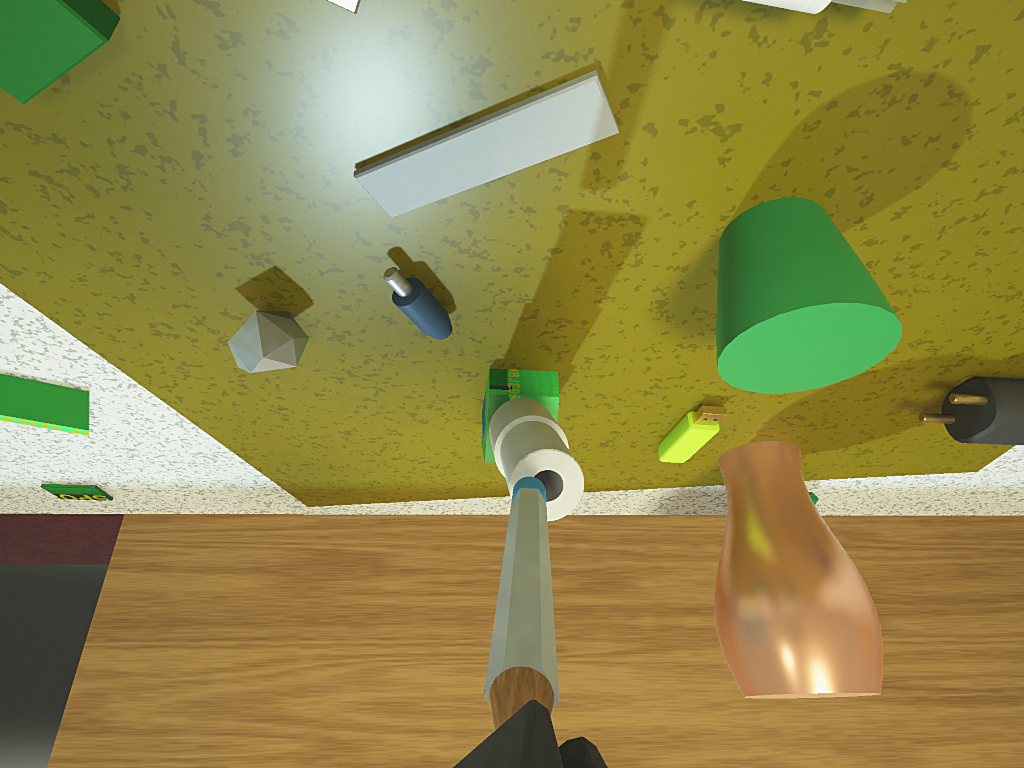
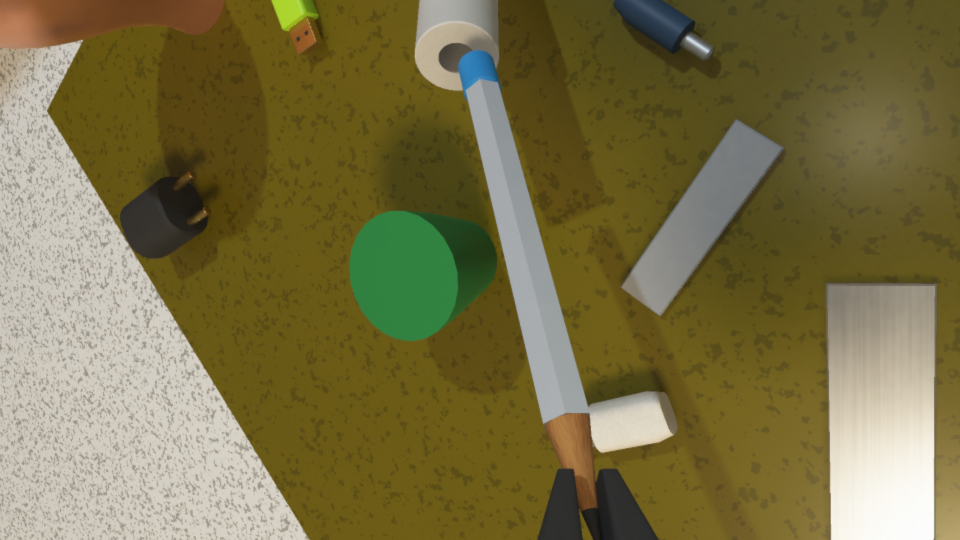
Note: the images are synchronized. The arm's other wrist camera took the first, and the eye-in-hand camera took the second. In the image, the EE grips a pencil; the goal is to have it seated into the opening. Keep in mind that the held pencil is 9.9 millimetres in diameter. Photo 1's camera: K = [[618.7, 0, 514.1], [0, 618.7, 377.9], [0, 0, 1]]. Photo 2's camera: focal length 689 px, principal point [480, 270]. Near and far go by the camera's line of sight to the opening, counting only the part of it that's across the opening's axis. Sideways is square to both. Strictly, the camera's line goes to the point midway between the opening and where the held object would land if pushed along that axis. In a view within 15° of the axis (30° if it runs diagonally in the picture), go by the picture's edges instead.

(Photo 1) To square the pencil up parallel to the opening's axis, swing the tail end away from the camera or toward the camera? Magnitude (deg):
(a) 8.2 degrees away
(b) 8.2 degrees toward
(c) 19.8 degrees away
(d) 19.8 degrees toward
a

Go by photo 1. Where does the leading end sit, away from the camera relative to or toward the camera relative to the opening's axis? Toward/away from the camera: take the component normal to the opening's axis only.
Toward

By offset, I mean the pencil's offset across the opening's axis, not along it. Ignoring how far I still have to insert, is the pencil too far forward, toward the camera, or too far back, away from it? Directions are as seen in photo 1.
It's too far forward.

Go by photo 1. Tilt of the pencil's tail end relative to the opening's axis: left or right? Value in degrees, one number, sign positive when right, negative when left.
-5.1

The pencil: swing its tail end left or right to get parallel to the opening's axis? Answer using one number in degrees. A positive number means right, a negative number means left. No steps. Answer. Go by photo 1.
5.1
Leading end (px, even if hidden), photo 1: [529, 491]
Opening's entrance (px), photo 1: [547, 485]
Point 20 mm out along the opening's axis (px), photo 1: [558, 509]
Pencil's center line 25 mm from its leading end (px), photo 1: [528, 516]
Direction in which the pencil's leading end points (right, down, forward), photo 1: [0.03, -0.07, 1.00]
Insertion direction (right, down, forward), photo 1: [-0.10, -0.17, 0.98]
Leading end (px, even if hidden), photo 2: [475, 63]
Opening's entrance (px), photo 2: [456, 58]
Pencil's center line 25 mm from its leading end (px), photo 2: [491, 125]
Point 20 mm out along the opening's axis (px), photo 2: [455, 106]
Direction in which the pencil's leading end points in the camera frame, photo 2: [-0.16, -0.80, 0.58]
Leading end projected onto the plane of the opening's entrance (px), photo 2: [475, 47]
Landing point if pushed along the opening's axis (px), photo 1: [526, 484]

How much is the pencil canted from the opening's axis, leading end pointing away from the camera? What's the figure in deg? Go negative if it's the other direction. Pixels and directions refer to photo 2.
1.4
